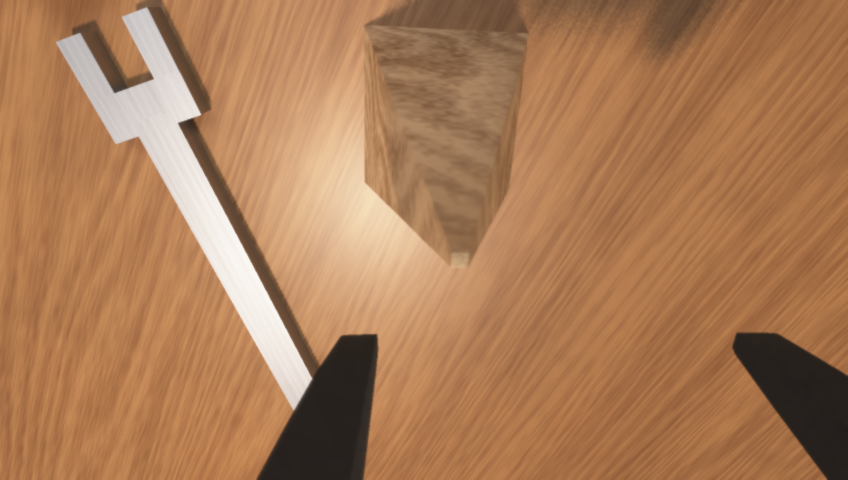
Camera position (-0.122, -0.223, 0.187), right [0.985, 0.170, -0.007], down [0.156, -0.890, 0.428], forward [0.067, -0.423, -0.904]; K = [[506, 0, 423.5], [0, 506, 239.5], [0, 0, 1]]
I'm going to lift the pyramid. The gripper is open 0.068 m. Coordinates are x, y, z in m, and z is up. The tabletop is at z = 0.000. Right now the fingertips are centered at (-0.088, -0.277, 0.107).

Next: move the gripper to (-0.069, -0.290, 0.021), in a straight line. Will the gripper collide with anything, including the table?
No
